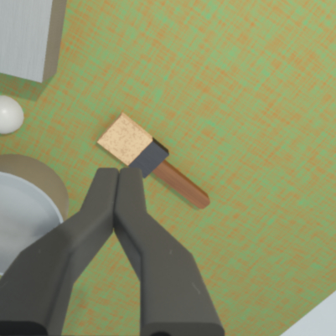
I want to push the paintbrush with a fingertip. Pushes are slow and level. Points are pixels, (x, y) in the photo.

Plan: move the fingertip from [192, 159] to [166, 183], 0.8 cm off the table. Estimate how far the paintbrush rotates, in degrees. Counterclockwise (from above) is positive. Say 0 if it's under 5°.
-22
